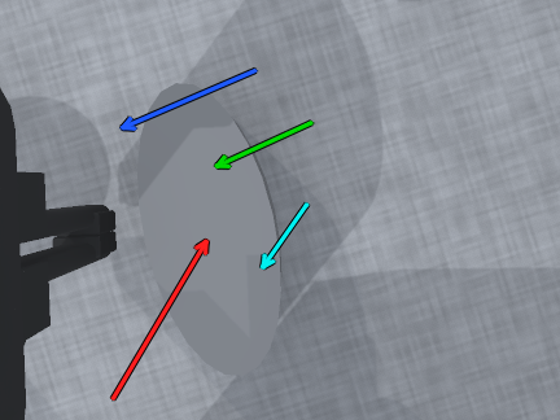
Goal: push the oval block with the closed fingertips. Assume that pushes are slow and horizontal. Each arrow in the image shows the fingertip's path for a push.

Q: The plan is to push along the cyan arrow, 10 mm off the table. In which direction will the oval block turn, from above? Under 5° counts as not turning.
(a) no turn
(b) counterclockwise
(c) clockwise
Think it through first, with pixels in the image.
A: The push goes from [306, 204] to [263, 266].
In the image, it goes mostly down.
The center of mass is at [215, 225].
The push's line passes right of the center of mass.
Pushing down, right of the center of mass, turns it clockwise.
Answer: c
